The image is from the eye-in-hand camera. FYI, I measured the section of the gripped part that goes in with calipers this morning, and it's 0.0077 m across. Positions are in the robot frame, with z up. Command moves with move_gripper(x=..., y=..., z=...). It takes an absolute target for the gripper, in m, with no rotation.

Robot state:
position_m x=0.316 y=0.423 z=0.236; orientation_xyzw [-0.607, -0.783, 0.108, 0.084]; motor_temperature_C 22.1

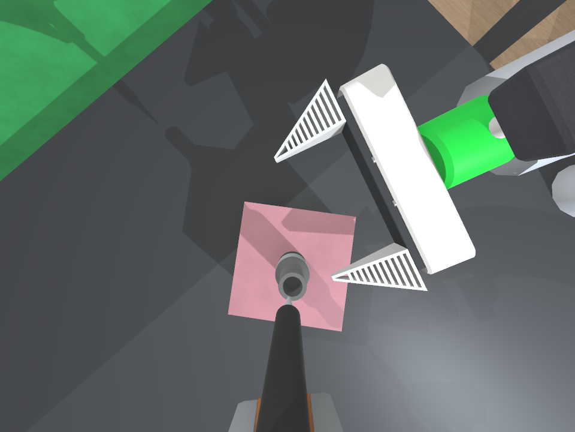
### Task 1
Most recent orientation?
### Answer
[-0.607, -0.783, 0.108, 0.084]

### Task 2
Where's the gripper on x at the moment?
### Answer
0.316
